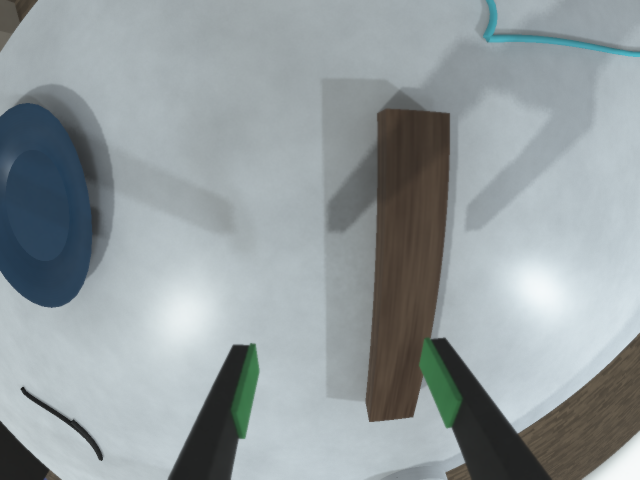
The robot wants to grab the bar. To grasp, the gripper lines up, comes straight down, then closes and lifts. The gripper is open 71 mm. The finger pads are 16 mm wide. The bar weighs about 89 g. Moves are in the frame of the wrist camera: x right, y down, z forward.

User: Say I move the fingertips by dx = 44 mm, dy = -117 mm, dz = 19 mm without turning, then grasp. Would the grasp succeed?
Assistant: Yes

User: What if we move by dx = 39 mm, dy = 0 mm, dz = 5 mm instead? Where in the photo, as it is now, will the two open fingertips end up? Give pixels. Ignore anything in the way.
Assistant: (348, 354) and (491, 340)

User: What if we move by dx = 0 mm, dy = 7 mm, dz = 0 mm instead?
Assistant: (258, 372) and (420, 366)

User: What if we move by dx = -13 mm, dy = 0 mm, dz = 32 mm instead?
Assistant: (246, 334) and (379, 332)
